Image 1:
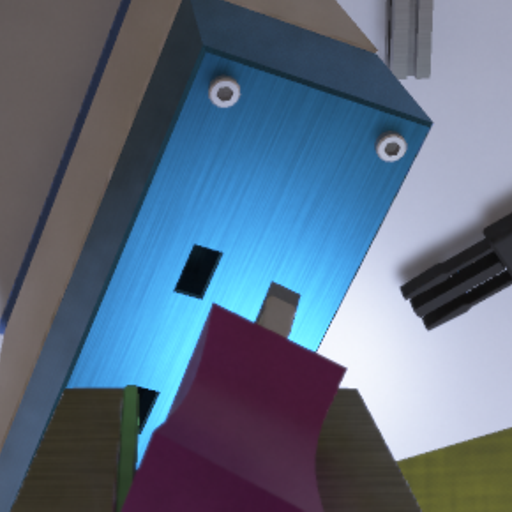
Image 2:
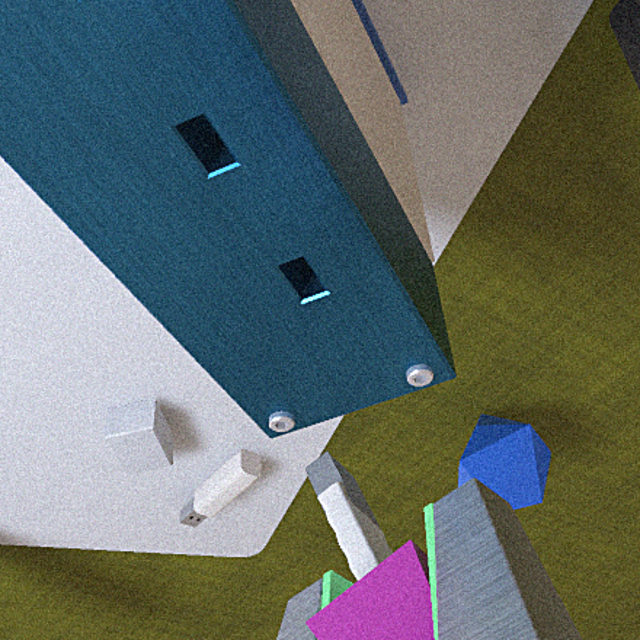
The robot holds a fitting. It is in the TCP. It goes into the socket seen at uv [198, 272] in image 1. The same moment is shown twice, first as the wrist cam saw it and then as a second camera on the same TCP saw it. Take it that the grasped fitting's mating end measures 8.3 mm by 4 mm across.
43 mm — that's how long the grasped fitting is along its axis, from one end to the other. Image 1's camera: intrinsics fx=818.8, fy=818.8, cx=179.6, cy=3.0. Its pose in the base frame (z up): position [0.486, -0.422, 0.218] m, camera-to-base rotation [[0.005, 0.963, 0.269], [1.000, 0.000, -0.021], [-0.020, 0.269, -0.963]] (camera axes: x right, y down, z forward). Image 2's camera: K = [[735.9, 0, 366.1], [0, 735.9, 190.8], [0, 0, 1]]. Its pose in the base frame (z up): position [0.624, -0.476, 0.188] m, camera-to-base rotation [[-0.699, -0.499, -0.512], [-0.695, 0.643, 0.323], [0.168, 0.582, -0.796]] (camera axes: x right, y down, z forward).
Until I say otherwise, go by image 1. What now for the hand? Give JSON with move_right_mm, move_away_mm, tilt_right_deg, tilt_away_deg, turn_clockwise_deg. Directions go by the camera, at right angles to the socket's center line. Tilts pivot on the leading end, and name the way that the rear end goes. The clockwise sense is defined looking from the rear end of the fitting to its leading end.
{"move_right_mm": -9.7, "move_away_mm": 10.0, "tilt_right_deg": 18, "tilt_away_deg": 12, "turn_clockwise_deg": 2}
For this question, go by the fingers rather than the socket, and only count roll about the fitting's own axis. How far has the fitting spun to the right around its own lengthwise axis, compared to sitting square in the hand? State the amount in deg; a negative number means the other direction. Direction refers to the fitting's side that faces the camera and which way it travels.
20
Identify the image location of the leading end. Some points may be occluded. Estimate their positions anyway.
(275,312)
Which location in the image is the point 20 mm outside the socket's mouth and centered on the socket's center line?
(211,360)
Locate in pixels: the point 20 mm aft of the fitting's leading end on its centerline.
(244,409)
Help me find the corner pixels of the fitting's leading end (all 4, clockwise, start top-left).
(272,280), (300,294), (278,344), (251,331)
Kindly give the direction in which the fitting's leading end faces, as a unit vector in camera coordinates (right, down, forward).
[0.27, -0.15, 0.95]
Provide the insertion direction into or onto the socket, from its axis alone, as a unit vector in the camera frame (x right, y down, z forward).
[-0.07, -0.30, 0.95]
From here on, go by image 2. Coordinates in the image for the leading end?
(329,471)
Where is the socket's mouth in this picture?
(302,280)
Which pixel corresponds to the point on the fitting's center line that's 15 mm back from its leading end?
(373,560)
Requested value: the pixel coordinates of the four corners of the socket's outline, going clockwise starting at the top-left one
(277,267), (302,258), (326,292), (302,301)
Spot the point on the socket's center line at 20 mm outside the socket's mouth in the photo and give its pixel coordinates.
(304,384)
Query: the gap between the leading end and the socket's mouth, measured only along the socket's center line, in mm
25.3
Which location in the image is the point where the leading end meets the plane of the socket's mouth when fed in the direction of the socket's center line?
(323,335)
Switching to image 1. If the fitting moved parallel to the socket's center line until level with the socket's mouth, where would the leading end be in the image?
(246,207)
